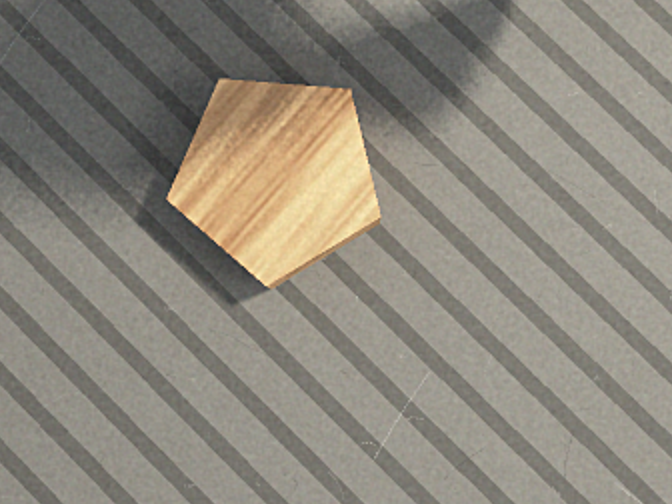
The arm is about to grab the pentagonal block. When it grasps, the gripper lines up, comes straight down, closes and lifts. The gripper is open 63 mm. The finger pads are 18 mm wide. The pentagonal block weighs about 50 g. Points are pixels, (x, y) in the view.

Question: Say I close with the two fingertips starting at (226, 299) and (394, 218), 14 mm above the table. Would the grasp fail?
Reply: No
